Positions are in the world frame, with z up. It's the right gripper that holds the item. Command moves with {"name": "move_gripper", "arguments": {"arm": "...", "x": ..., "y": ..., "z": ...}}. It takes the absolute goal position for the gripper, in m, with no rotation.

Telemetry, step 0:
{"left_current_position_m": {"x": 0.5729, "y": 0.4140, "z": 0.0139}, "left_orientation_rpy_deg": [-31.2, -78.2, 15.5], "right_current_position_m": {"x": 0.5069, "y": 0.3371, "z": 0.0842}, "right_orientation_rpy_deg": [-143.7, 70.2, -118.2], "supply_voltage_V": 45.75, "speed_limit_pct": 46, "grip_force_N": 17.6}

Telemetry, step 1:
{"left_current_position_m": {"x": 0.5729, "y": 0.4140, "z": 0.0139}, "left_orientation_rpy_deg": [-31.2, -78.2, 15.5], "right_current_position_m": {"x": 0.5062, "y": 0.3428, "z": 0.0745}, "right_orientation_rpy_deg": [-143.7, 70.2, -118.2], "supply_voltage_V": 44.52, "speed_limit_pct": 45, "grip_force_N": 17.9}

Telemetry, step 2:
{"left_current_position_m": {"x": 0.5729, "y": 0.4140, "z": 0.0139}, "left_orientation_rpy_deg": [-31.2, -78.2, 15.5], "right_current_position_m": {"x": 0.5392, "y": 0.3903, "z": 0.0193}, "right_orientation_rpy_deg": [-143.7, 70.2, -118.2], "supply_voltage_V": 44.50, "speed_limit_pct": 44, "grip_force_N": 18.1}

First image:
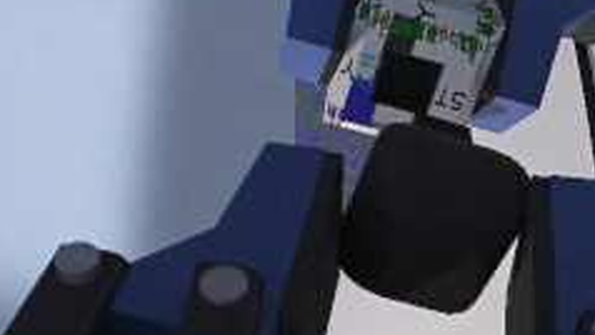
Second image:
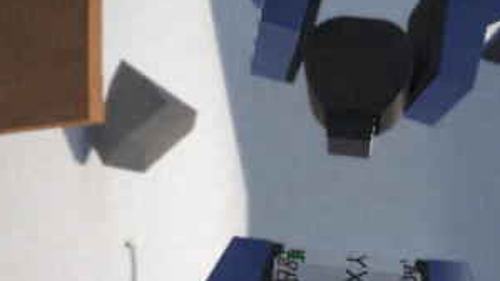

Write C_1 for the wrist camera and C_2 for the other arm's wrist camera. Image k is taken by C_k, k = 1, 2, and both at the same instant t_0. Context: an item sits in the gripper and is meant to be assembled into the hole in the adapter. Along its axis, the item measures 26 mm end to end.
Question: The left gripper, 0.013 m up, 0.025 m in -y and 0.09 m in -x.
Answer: {"name": "move_gripper", "arguments": {"arm": "left", "x": 0.4829, "y": 0.3890, "z": 0.0269}}
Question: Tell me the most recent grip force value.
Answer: 18.1 N
